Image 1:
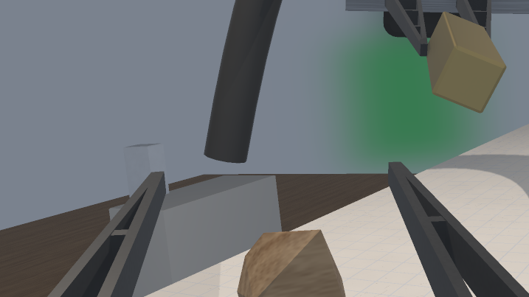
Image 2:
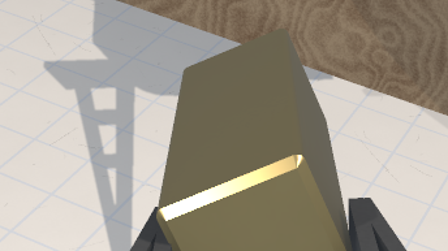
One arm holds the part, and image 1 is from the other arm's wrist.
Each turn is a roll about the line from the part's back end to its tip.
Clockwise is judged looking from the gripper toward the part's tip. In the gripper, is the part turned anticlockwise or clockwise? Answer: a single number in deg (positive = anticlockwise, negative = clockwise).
21.2
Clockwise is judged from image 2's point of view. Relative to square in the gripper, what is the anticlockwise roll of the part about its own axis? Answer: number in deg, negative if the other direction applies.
21.2
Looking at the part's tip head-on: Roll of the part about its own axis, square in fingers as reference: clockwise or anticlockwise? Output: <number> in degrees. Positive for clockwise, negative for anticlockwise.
21.2
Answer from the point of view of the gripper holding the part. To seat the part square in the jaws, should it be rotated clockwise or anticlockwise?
Clockwise
